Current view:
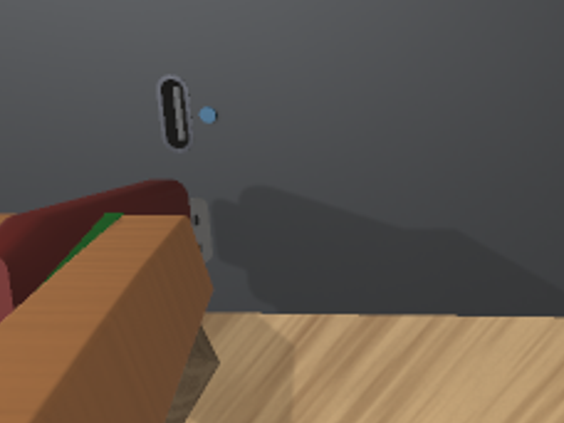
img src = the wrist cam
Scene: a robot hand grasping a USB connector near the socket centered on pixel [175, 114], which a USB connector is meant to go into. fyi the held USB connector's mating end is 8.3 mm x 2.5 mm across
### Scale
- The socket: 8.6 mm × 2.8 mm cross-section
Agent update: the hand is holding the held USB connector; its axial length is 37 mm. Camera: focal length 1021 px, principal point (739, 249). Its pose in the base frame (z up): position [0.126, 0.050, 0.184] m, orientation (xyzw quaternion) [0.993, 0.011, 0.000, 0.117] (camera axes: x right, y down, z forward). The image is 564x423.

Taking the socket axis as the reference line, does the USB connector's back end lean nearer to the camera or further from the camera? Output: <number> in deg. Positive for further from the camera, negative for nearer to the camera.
-1
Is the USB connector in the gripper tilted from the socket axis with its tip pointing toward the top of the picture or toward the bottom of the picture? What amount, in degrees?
down, 1°
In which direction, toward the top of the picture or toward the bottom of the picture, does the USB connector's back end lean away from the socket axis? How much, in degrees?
up, 1°
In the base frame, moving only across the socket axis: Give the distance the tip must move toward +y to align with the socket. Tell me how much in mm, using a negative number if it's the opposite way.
+14
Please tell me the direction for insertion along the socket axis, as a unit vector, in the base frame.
[0.00, 0.00, -1.00]
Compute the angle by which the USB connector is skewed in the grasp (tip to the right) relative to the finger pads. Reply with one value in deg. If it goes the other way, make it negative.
0
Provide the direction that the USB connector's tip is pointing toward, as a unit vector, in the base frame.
[-0.02, -0.02, -1.00]
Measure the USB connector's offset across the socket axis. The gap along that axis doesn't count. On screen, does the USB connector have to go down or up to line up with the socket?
Up
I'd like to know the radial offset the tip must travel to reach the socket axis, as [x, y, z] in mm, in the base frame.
[-2.9, 14.1, 0.0]
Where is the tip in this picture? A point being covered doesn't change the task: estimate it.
(201, 229)
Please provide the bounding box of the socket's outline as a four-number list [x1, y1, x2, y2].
[160, 79, 189, 148]
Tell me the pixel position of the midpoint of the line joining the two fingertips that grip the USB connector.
(94, 247)
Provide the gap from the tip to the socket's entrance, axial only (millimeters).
2 mm
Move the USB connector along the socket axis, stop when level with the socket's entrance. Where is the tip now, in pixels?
(209, 226)
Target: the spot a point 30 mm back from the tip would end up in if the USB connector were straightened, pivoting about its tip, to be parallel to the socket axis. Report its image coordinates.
(41, 295)
